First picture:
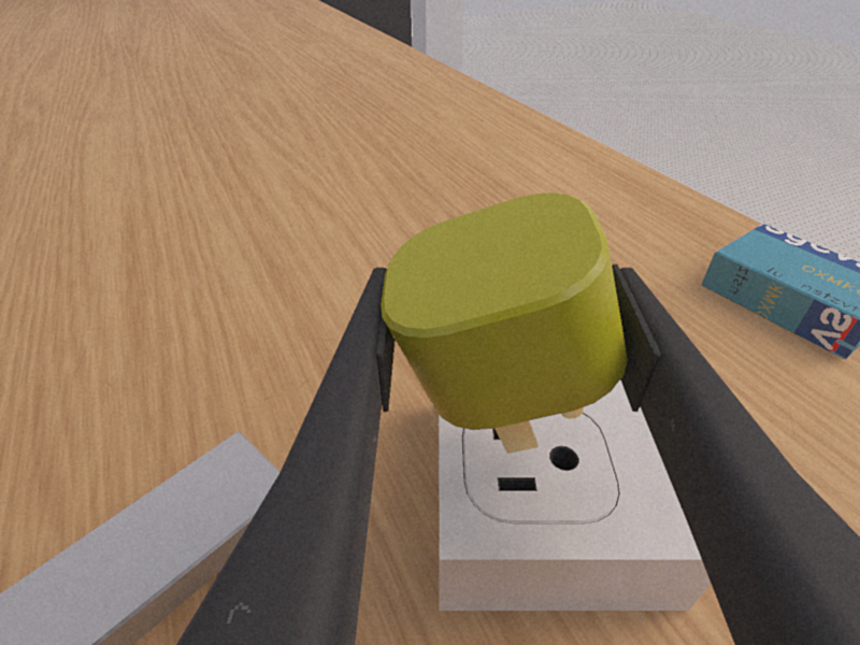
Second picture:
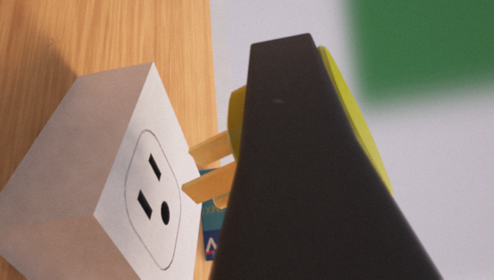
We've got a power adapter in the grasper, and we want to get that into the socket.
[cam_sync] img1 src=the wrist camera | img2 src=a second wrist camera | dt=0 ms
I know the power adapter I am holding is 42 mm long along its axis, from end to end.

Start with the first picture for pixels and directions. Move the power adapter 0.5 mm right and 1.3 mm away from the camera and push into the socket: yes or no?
No. That move goes the wrong way. Tilt the power adapter's tail end 19° right and 7° away from the camera, pivoting on its tip. Shift the power adapter 0.5 mm right and 1.3 mm towards the camera. Then push it straight in.
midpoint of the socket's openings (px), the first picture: x=537, y=458
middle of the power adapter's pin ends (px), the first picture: x=543, y=416
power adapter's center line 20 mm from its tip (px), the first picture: x=519, y=351
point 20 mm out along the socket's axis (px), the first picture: x=550, y=397
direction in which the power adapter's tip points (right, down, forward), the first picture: [0.34, 0.71, 0.61]
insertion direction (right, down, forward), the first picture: [0.00, 0.76, 0.64]
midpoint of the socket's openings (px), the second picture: x=157, y=198
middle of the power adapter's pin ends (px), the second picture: x=203, y=187
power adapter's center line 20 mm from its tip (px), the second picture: x=271, y=158
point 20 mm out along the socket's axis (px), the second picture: x=233, y=187
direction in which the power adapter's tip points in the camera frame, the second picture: [-0.85, 0.40, 0.35]
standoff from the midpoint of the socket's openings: 12.3 mm
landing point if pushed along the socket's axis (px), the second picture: x=158, y=194
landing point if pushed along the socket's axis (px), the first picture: x=535, y=452

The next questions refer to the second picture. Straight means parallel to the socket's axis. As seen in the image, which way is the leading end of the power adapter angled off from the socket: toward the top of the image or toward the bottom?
bottom

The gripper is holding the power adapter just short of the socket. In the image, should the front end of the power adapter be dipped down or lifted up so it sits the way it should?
up

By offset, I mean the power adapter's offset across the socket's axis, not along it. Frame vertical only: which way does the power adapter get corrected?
Toward the bottom

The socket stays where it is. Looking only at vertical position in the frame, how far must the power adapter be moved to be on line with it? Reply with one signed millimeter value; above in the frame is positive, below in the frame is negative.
-1.1 mm
